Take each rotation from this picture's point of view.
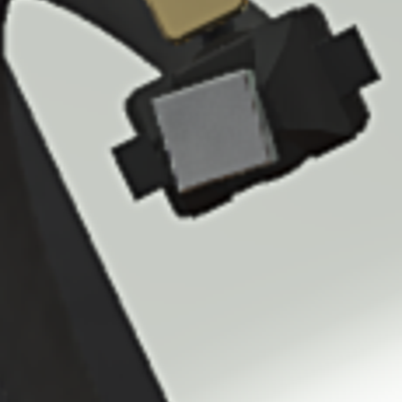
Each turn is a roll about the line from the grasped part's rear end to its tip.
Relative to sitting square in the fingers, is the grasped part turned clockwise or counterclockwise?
clockwise

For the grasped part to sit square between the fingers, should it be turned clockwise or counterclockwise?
counterclockwise
